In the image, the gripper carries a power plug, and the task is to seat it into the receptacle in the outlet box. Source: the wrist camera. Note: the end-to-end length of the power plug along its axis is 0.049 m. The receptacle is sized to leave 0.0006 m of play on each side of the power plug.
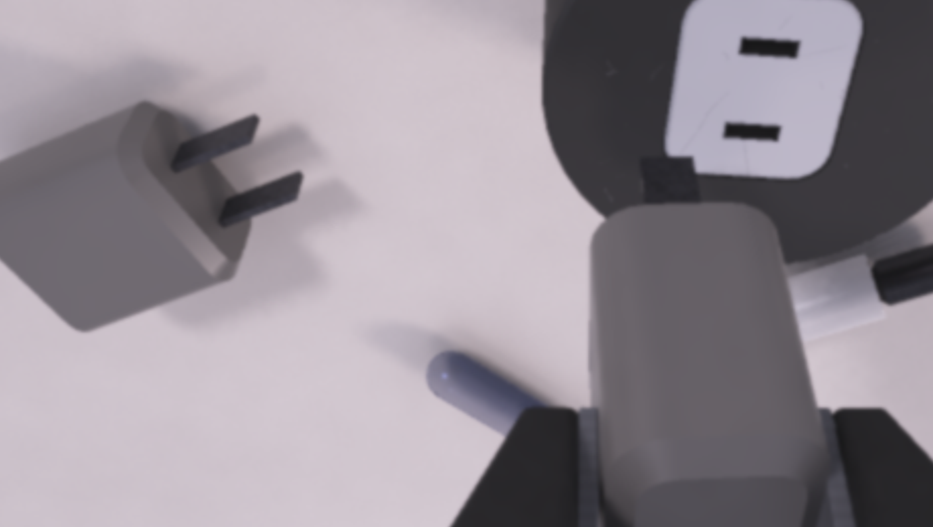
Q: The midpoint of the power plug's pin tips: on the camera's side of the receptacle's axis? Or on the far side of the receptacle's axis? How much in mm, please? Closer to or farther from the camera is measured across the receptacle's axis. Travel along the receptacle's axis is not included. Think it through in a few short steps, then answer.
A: Tip at (663, 198), receptacle at (760, 90)
Gap along the axis ≈ 12.2 mm
Pushed straight in, it lands at (657, 140)
Its miss has a component of 32.0 px away from the camera
Scale that way ≈ 6.38 px/mm
Offset = 32.0 / 6.38 = 5.0 mm
Final answer: 5.0 mm to the far side
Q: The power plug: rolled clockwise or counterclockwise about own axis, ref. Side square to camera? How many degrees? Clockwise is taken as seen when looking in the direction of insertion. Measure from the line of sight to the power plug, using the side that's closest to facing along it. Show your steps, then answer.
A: Across its tip, its midline runs from (637, 199) to (689, 198)
Square to the camera, that would run from (637, 202) to (688, 195)
So it's rolled about 9° clockwise
Final answer: 9° clockwise
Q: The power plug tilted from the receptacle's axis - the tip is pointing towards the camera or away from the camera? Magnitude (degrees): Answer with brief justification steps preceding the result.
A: Tip at (663, 198)
30 mm back along its center line: (690, 396)
If it were straight, that would be at (680, 384)
The difference has a component of 14.3 px away from the camera
At about 6.6 px/mm, that's 14.3 / 6.6 = 2.2 mm
Its back end leans asin(2.2 / 30) = 4° that way, so its tip points towards the camera
Final answer: 4° towards
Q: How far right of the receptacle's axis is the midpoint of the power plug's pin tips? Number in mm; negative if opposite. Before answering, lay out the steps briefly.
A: Tip at (663, 198), receptacle at (760, 90)
Gap along the axis ≈ 12.2 mm
Pushed straight in, it lands at (657, 140)
Its miss has a component of 109.3 px left
Scale that way ≈ 7.85 px/mm
Offset = 109.3 / 7.85 = 13.9 mm
Final answer: -13.9
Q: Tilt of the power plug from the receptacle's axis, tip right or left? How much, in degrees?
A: 1° left
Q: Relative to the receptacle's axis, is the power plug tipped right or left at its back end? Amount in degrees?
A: 1° right
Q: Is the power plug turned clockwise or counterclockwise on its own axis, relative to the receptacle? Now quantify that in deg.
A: 4° counterclockwise
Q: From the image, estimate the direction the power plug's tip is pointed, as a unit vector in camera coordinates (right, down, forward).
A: [-0.07, -0.68, 0.73]
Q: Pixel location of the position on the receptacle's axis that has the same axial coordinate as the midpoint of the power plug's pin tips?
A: (773, 148)
